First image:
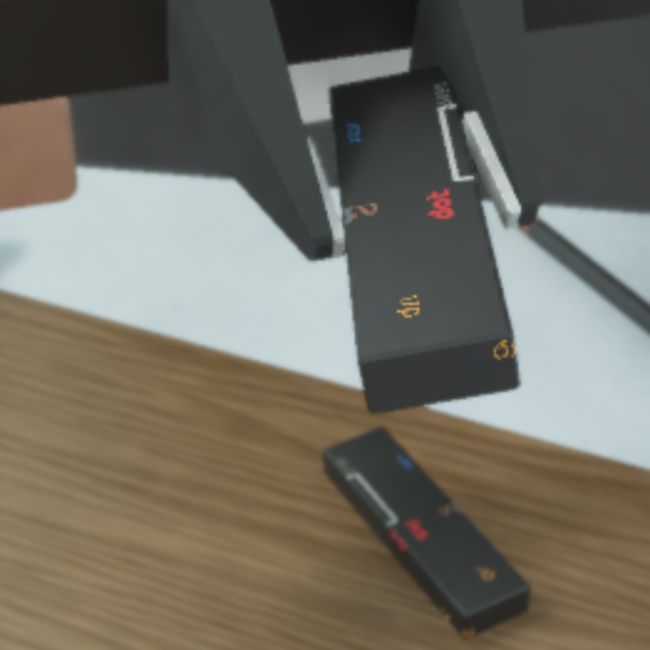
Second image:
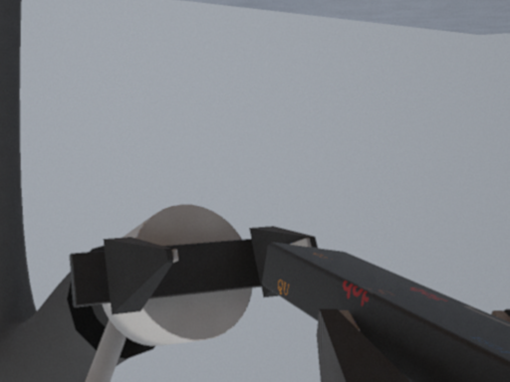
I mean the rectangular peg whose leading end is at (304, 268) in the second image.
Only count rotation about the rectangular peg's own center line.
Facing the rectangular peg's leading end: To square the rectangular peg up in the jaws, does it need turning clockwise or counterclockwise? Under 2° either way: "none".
Clockwise
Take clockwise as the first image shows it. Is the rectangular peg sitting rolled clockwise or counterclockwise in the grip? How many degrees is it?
10° counterclockwise
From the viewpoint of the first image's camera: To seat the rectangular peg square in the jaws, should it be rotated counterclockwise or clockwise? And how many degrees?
10° clockwise
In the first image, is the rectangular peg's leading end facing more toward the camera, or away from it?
Toward
